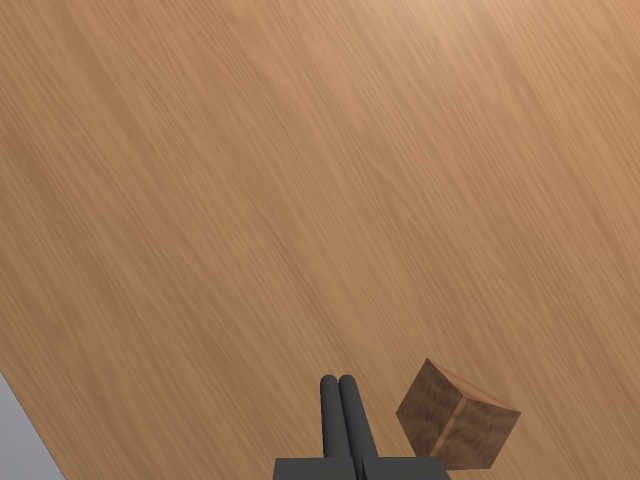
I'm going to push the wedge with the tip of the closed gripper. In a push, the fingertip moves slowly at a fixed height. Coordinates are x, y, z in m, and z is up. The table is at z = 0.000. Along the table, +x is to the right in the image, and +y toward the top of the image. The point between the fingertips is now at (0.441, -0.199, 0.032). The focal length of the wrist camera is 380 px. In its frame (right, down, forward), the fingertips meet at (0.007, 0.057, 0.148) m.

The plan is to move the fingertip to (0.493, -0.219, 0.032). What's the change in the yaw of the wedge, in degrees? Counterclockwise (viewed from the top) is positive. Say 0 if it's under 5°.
0
